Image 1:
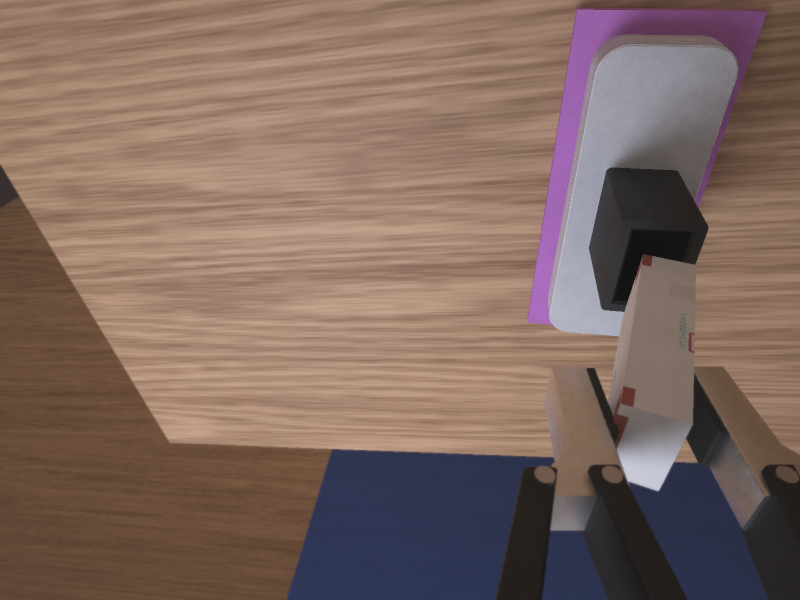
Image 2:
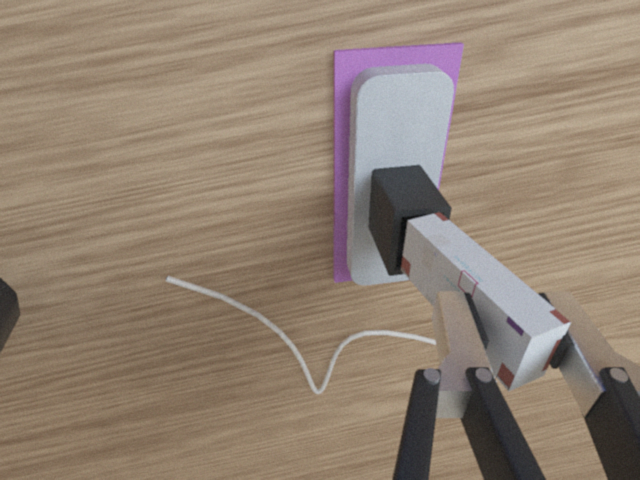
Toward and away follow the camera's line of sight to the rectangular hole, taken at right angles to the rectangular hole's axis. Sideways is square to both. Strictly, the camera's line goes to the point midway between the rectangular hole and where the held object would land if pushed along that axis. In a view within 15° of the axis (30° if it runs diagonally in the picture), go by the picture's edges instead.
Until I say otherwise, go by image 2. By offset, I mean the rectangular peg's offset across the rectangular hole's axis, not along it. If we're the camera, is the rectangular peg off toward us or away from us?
toward us
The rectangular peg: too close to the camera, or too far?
Too close
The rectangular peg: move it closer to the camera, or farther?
Farther
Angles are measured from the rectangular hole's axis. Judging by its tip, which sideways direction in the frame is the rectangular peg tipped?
Left
